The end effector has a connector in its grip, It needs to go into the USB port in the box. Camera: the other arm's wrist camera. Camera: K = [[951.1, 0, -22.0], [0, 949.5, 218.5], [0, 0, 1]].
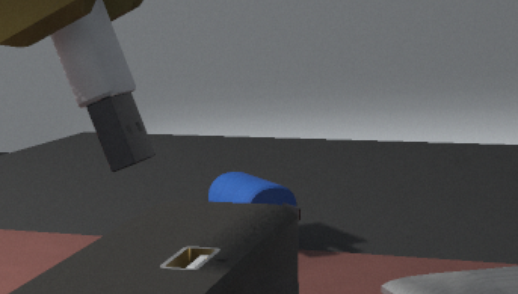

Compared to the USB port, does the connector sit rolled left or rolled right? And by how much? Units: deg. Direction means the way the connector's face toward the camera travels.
right, 5°
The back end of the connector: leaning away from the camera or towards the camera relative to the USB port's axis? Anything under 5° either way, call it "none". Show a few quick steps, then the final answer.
If it were straight, the connector would be seen about 80° from end-on
It's seen about 90° from end-on
Its back end leans 90 - 80 = 10° away from the camera, so its tip points towards the camera
So: away
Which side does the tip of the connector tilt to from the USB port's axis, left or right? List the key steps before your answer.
Tip at x=134, y=164
20 mm back along its center line: x=91, y=55
If it were straight, that would be at x=129, y=45
The difference has a component of 38.9 px left
At about 5.99 px/mm, that's 38.9 / 5.99 = 6.5 mm
Its back end leans asin(6.5 / 20) = 19° that way, so its tip points right
So: right
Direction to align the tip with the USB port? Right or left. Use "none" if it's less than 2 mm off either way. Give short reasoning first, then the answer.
Tip at x=134, y=164, USB port at x=190, y=258
Gap along the axis ≈ 16.8 mm
Pushed straight in, it lands at x=138, y=258
Its miss has a component of 51.9 px left
Scale that way ≈ 5.86 px/mm
Offset = 51.9 / 5.86 = 8.9 mm
So: right
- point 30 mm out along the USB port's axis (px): x=185, y=83
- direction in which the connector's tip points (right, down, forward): [0.37, 0.93, 0.00]
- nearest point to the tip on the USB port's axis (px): x=187, y=162
